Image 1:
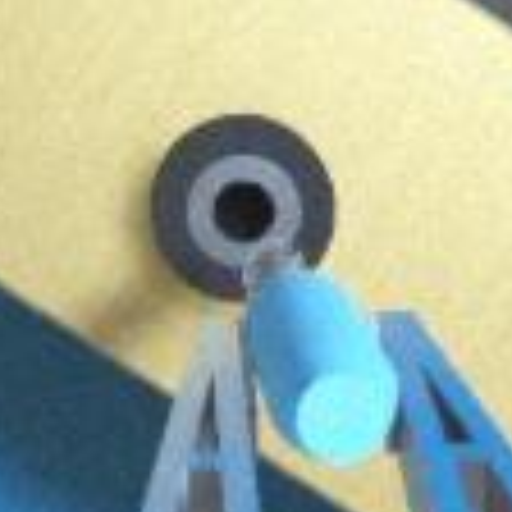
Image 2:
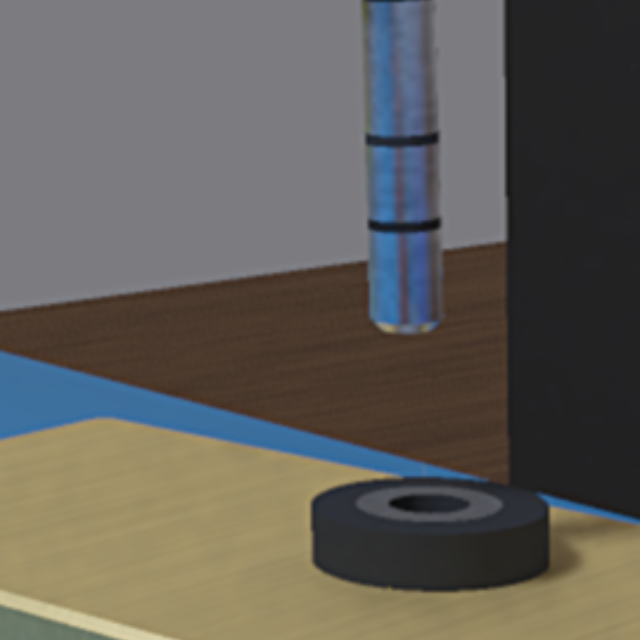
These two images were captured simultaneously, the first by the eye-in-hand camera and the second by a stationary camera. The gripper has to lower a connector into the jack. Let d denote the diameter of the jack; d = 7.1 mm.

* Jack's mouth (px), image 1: (243,211)
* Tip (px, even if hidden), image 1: (271,266)
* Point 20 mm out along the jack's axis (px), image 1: (255,247)
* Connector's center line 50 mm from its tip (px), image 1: (325,381)
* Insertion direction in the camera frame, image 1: [-0.01, -0.07, 1.00]
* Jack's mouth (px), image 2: (429,504)
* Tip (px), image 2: (407,328)
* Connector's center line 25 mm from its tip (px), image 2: (399,45)
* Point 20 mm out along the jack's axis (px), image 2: (426,277)
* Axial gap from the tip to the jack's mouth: 15 mm
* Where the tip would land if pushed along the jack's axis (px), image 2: (409,495)
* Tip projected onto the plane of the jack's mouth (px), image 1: (261,237)

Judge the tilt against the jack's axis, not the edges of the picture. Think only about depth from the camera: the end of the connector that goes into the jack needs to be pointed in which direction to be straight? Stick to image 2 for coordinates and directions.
Toward the camera

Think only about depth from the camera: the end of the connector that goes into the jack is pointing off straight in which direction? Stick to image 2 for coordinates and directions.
Away from the camera

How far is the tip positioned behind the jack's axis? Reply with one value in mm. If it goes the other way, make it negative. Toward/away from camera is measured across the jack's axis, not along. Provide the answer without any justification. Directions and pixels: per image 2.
+3

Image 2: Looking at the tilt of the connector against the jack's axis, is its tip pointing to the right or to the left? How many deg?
Right, 1°

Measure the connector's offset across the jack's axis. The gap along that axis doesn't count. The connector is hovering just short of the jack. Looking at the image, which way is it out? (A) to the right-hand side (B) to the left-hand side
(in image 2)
B

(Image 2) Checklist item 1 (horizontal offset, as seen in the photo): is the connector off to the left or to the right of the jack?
Left

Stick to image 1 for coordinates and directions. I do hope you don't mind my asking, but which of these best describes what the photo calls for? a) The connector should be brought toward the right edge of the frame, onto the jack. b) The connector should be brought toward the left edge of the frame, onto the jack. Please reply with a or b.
b
